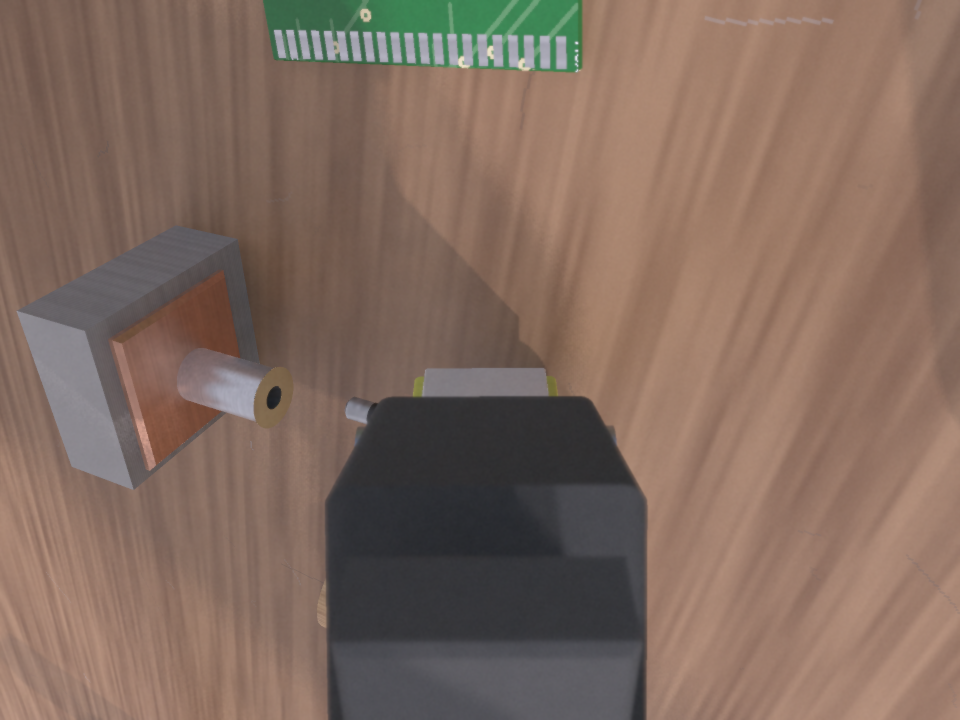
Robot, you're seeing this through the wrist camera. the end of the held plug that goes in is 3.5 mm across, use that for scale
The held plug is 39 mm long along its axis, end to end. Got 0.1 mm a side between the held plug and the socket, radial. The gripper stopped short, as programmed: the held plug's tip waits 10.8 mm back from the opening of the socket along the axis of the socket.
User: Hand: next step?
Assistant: Shift the held plug 1.9 mm down in the image and 3.7 mm closer to the camera. Then push it straight in.
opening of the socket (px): (273, 397)
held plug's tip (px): (349, 406)
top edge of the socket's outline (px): (277, 385)
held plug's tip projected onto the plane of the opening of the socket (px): (290, 389)
